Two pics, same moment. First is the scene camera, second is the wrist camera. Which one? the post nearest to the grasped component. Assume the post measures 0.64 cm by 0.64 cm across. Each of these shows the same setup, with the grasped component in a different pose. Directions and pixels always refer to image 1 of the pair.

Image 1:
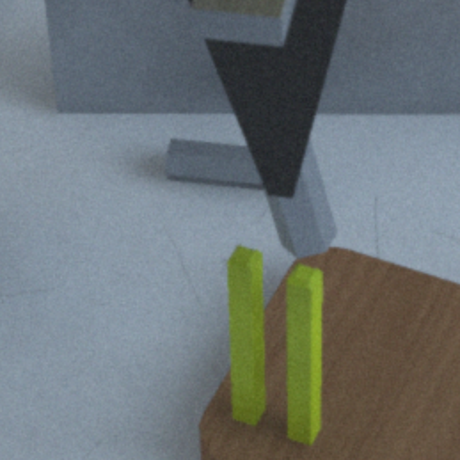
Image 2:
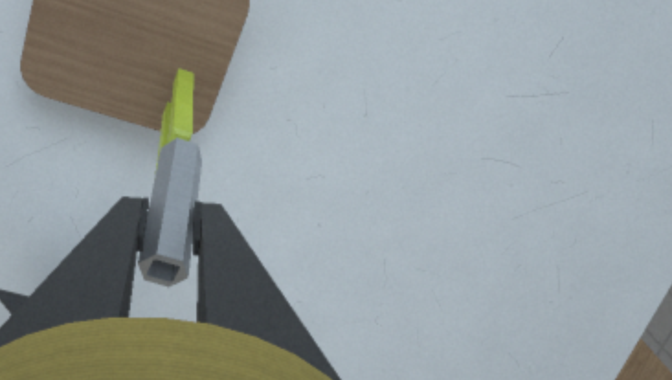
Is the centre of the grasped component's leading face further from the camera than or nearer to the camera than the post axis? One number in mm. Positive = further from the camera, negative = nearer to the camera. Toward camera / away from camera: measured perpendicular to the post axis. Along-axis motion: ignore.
-1.0

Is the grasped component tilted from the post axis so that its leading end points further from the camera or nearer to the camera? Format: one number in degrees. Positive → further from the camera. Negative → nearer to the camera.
-6

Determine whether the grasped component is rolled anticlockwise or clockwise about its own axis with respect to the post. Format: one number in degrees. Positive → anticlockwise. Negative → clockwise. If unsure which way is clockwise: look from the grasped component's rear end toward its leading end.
-1

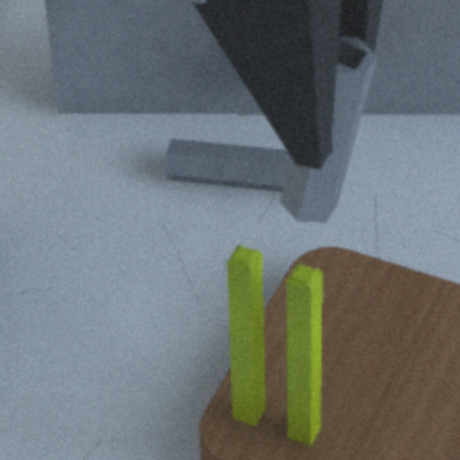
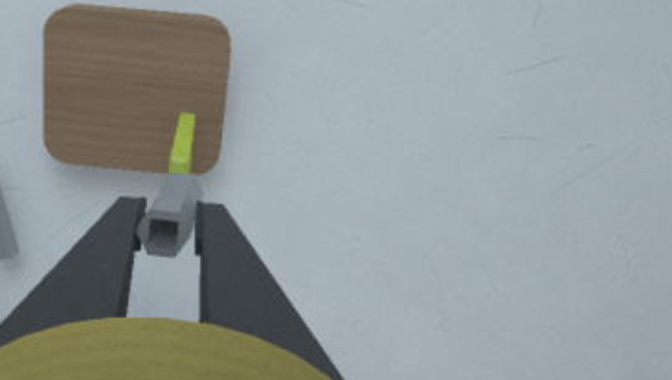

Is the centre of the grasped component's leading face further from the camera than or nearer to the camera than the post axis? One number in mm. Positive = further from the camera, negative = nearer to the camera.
-3.3

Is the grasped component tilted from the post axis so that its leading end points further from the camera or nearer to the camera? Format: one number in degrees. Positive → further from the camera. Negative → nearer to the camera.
+1

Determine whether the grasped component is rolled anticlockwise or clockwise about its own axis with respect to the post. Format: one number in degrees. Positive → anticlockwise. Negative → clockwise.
0

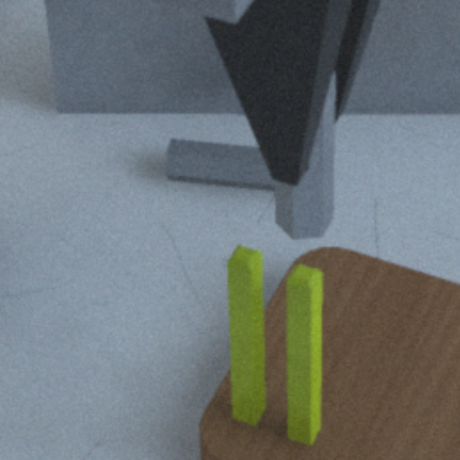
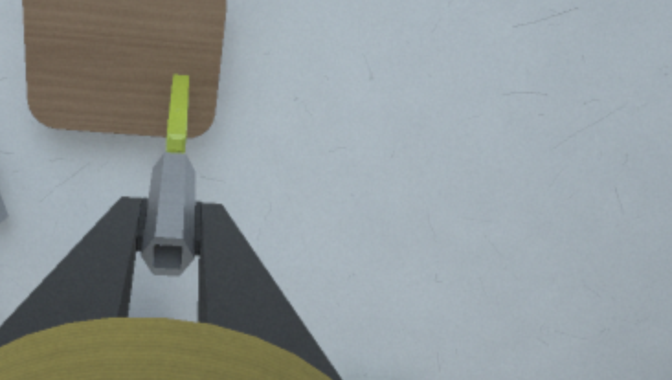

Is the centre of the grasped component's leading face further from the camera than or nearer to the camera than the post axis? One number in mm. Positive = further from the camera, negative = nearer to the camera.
0.0

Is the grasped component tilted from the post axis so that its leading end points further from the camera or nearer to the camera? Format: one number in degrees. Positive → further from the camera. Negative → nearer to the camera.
0

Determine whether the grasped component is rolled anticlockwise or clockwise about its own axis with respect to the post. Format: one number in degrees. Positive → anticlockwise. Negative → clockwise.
0

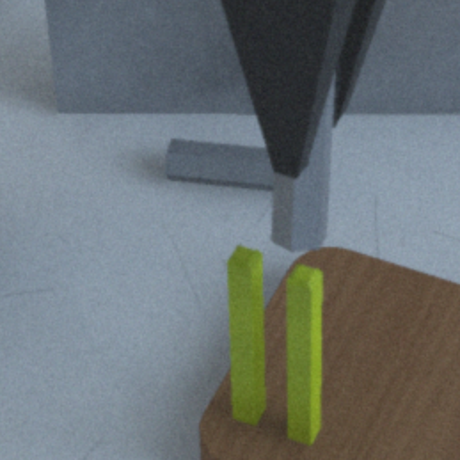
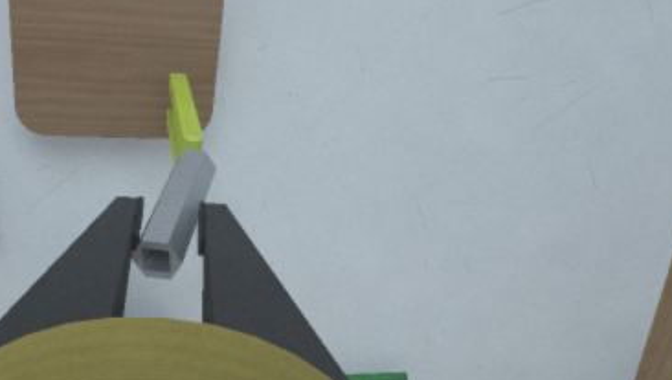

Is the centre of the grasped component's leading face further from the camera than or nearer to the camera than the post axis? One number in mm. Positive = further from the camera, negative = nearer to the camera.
+0.5

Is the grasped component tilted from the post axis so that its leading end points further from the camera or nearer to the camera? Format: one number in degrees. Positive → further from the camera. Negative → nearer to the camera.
-19

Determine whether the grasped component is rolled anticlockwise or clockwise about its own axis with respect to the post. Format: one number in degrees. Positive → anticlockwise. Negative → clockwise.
+7

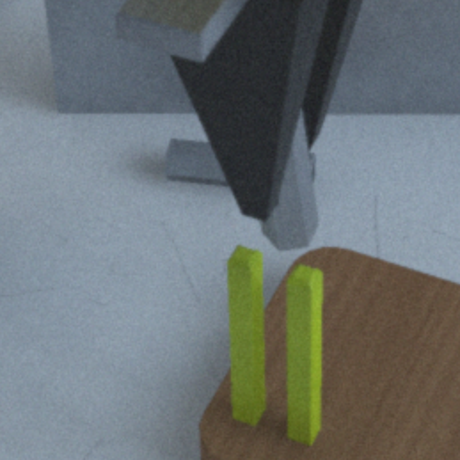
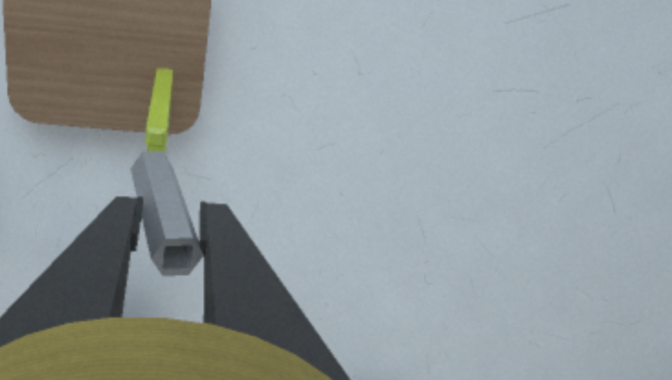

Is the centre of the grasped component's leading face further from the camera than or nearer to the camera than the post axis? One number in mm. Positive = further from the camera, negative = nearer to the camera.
+1.4

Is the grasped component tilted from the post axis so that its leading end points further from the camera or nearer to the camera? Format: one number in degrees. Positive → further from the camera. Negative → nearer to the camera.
+11

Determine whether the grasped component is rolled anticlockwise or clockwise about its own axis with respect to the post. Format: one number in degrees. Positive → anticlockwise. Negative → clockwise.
0

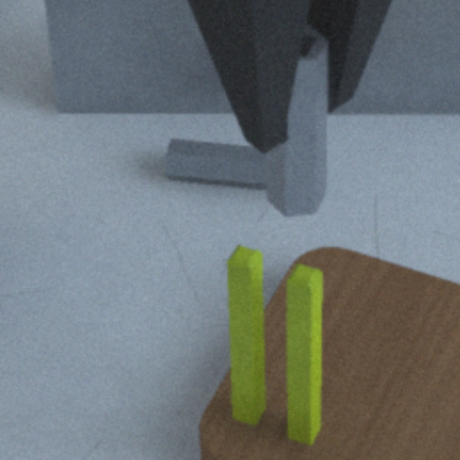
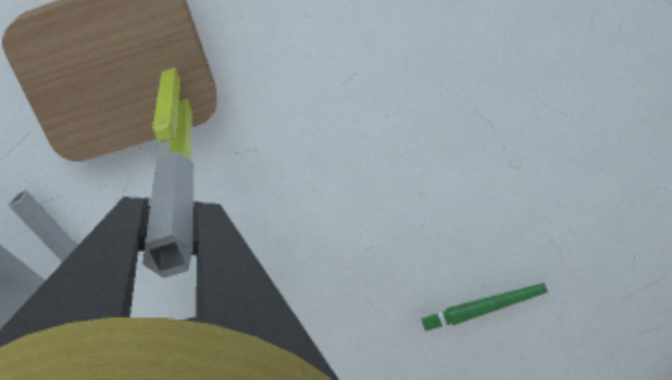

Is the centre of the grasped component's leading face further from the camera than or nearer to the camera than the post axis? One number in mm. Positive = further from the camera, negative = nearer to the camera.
-4.3

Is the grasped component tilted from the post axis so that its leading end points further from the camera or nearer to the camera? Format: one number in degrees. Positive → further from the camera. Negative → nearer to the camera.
0

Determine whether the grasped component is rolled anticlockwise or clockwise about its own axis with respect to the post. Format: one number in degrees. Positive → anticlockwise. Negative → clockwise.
+2
